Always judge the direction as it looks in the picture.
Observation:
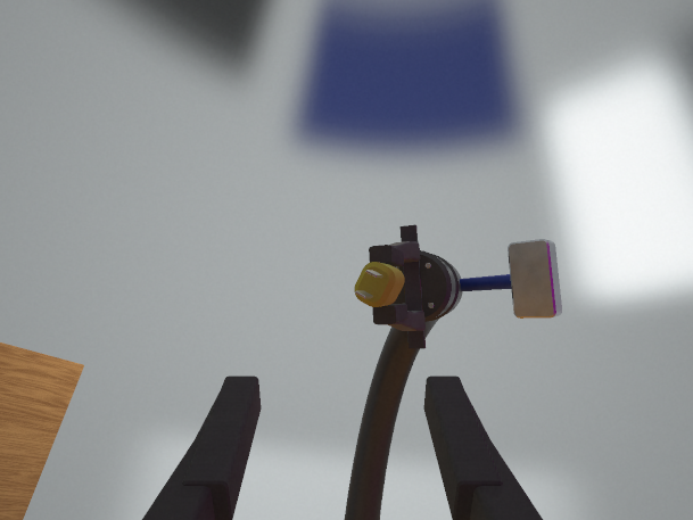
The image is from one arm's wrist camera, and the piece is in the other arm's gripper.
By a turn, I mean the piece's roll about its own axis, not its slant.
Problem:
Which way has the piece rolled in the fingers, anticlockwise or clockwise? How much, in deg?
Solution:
clockwise, 31°
